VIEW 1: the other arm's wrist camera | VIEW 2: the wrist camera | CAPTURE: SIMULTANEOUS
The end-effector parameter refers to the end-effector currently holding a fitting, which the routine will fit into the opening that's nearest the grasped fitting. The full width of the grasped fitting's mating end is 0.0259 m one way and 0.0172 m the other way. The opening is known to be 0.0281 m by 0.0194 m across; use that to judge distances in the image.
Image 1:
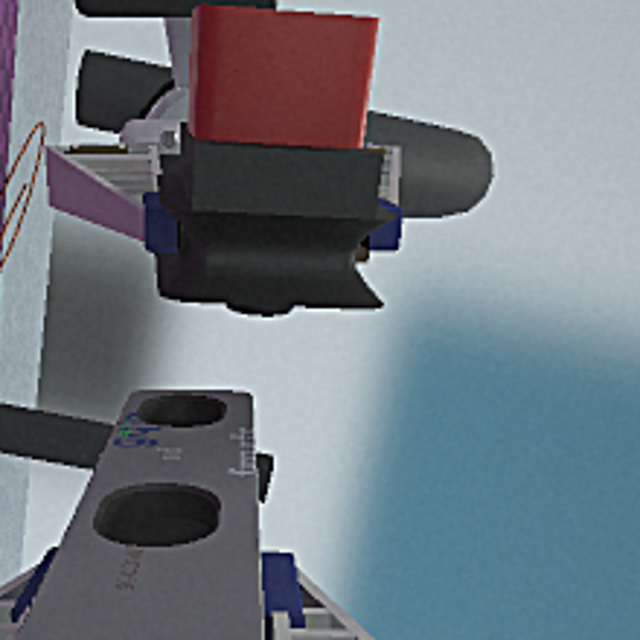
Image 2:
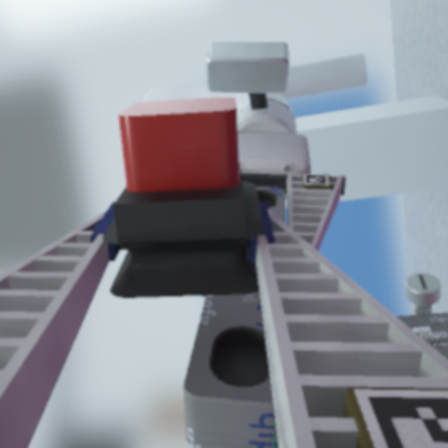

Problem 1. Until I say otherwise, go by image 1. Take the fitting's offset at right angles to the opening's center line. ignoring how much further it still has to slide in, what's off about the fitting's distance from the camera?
it's too close
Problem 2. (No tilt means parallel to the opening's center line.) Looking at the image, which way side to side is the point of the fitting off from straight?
Left
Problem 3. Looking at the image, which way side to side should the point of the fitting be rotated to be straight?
Right
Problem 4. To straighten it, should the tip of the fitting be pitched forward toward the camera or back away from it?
The tip should be pitched forward toward the camera.
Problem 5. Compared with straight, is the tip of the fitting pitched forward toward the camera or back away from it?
The tip is pitched back away from the camera.
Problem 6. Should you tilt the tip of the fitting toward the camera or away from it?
toward
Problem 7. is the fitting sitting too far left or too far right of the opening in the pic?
too far right
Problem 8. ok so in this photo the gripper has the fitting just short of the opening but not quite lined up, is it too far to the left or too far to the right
too far to the right
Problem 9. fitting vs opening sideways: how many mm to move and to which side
16.9 mm, left
